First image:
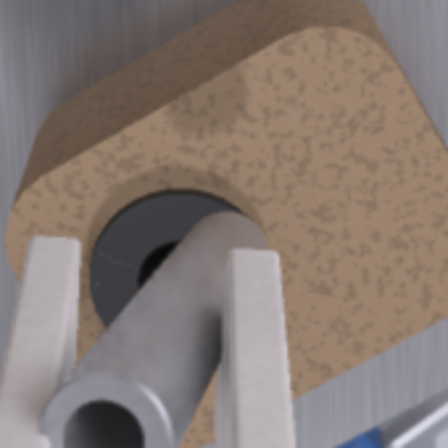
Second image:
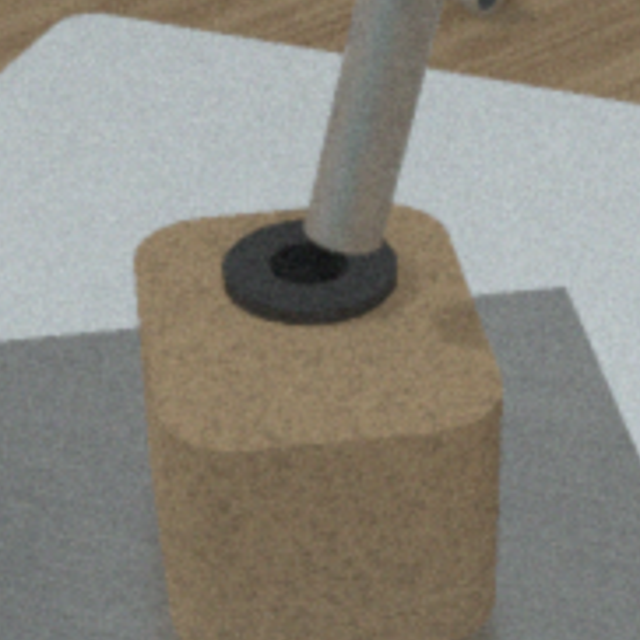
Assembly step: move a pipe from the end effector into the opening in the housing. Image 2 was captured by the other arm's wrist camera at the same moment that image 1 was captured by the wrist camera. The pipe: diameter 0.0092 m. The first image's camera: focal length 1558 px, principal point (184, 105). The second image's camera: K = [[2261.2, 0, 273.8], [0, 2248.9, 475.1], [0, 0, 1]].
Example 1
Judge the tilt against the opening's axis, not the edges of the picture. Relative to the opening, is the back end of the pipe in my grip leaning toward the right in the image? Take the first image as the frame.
No
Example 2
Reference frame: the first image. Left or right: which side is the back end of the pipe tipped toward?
Left
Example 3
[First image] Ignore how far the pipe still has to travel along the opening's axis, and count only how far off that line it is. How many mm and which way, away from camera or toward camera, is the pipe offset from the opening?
6.5 mm toward the camera.
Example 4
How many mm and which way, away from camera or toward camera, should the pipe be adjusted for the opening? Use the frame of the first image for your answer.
6.5 mm away from the camera.
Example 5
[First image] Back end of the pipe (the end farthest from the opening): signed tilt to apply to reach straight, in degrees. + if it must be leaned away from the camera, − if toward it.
11°
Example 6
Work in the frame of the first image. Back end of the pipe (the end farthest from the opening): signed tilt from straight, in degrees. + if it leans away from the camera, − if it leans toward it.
-11°
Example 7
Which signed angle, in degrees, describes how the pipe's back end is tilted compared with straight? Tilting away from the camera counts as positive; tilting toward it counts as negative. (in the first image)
-11°
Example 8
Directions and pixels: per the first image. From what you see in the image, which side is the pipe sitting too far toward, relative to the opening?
The right
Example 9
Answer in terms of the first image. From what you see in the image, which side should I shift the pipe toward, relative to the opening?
The left
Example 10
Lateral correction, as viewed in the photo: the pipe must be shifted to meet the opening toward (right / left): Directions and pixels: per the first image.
Left
